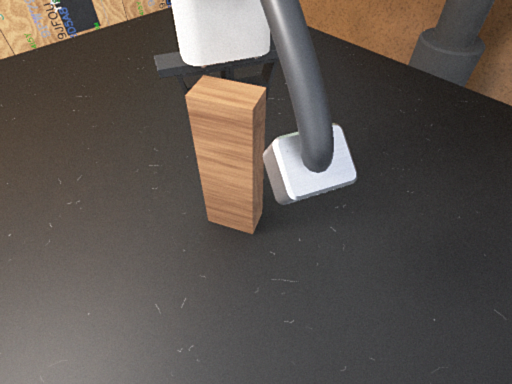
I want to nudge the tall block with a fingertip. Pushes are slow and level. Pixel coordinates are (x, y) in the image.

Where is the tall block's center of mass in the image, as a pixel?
(231, 166)
